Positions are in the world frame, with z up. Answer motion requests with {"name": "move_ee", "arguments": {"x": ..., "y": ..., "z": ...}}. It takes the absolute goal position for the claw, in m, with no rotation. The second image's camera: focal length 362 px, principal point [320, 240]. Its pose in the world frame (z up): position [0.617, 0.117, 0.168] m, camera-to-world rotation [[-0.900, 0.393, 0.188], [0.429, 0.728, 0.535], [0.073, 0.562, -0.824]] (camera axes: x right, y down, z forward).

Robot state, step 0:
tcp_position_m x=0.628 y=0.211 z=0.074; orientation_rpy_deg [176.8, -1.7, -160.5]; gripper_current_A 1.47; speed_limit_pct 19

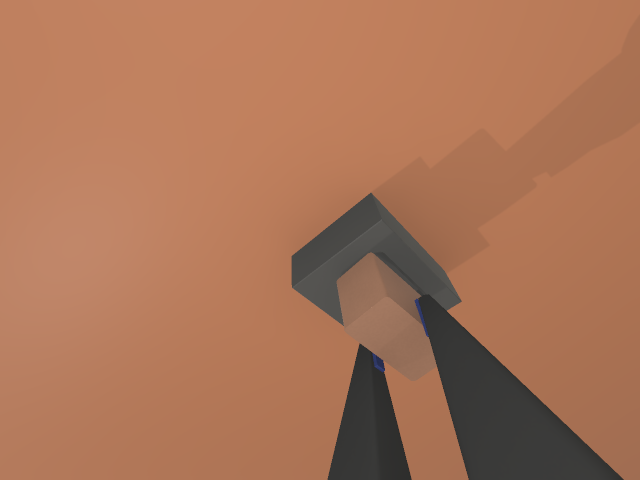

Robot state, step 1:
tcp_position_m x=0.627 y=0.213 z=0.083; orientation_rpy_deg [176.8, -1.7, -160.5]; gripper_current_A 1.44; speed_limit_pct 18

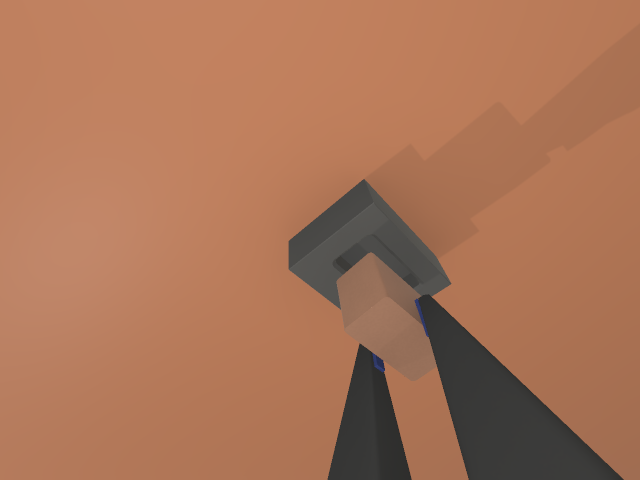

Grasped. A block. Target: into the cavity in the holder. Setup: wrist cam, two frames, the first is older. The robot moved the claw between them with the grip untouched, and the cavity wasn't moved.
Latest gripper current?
1.44 A

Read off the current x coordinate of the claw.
0.627
